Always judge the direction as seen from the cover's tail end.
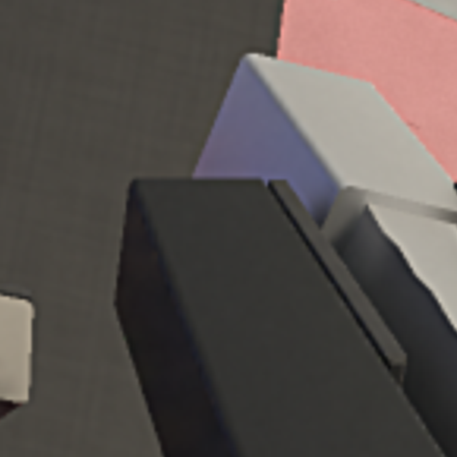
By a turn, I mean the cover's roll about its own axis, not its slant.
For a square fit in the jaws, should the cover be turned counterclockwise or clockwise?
counterclockwise
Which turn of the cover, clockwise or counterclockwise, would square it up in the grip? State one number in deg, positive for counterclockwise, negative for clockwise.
14
